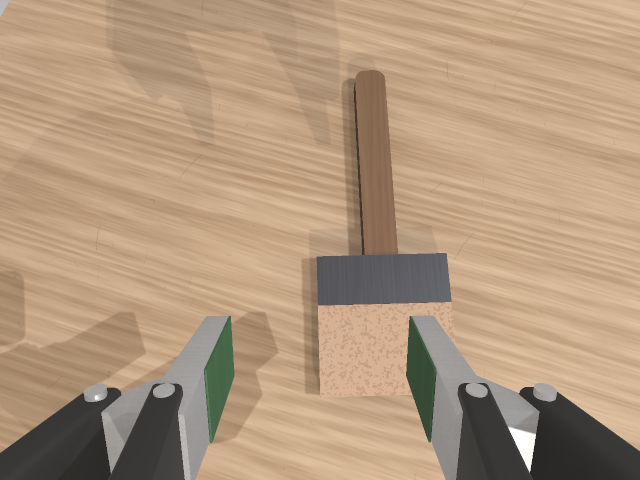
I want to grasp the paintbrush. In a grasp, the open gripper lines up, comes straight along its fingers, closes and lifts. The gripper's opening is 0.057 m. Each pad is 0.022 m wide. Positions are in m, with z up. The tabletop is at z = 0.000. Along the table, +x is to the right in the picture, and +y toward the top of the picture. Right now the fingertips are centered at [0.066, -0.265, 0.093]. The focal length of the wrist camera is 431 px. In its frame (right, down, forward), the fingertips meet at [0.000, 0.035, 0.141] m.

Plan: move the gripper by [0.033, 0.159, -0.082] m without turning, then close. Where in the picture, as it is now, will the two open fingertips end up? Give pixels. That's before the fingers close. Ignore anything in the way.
[327, 76] and [422, 76]

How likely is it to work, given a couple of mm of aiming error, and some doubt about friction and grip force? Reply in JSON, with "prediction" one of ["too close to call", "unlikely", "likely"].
{"prediction": "likely"}
